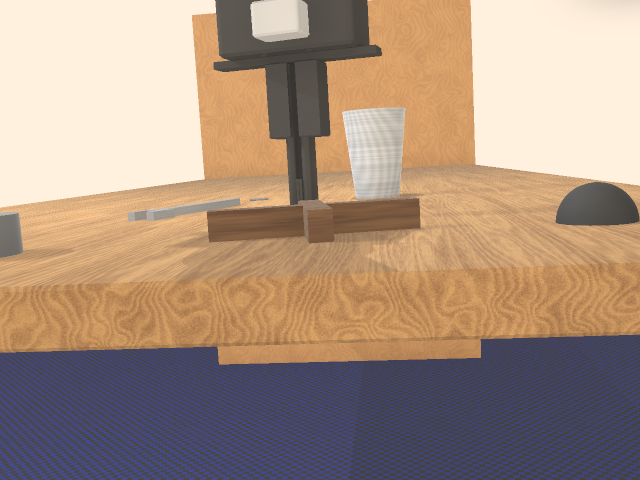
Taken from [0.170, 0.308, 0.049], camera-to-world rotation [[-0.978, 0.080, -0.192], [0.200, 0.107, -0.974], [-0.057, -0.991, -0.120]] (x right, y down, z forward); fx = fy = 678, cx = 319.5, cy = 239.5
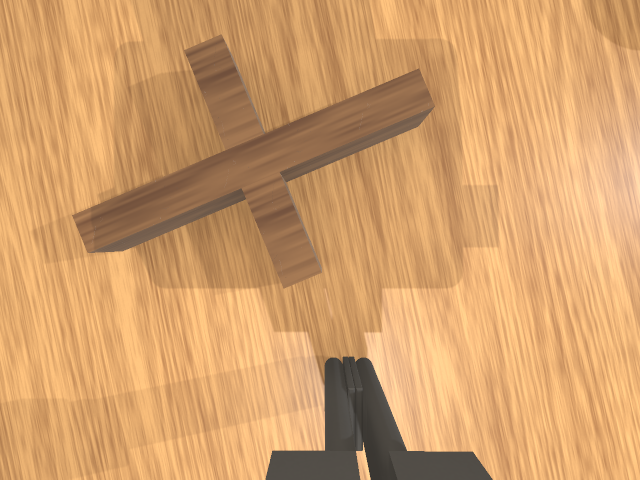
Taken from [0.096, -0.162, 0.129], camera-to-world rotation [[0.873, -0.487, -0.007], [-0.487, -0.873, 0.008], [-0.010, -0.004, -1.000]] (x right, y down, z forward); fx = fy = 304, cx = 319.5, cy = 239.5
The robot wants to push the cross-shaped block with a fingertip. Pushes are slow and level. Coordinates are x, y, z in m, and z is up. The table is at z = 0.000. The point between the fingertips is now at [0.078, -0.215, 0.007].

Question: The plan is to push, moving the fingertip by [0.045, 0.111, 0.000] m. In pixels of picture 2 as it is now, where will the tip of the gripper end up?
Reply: [312, 85]

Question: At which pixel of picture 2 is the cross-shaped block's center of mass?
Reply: [258, 167]

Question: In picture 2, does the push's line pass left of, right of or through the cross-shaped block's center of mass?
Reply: Right of it

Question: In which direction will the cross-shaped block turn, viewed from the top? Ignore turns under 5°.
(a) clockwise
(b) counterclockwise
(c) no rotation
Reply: b

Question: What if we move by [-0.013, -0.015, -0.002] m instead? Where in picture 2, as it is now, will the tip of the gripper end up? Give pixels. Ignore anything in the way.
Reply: [337, 426]
